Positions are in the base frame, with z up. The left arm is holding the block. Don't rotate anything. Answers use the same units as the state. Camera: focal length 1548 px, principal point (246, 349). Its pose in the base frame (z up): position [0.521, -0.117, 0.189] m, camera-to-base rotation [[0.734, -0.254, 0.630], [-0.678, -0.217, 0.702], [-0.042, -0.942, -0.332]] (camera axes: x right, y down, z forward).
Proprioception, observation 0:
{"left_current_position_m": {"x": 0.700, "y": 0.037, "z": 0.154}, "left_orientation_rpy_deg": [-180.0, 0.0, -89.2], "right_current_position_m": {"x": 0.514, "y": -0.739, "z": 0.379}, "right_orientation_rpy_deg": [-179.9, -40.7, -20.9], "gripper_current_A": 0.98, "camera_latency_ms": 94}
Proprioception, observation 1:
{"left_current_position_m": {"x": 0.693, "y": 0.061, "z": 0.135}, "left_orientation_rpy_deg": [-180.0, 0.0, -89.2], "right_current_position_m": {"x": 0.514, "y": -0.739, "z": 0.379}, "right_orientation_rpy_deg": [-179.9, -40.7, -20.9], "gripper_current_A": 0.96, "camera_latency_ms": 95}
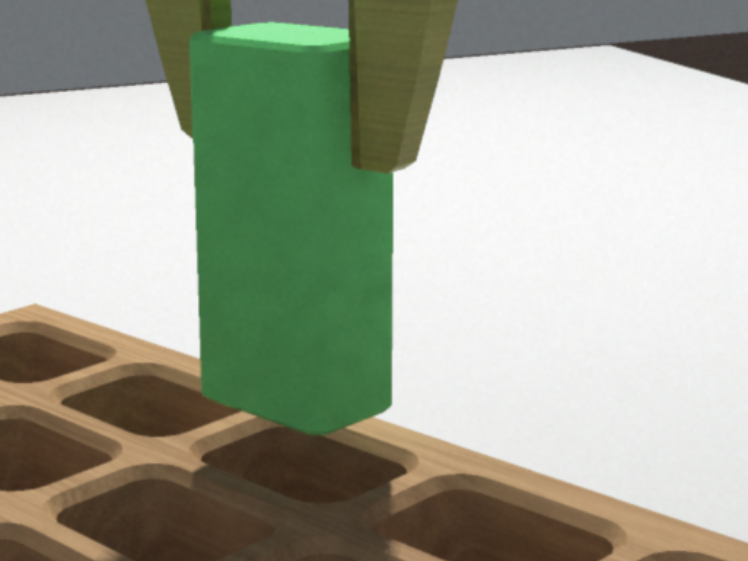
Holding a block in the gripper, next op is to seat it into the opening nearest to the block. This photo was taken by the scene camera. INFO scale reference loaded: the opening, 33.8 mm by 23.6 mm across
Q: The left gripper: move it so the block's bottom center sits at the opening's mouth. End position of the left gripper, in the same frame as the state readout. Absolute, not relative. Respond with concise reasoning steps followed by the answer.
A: Now at {"x": 0.693, "y": 0.061, "z": 0.135}
Move by {"x": 0.001, "y": 0.000, "z": -0.010}
x: 0.693 + 0.001 = 0.694
y: 0.061 + 0.000 = 0.061
z: 0.135 - 0.010 = 0.125
Answer: {"x": 0.694, "y": 0.061, "z": 0.125}
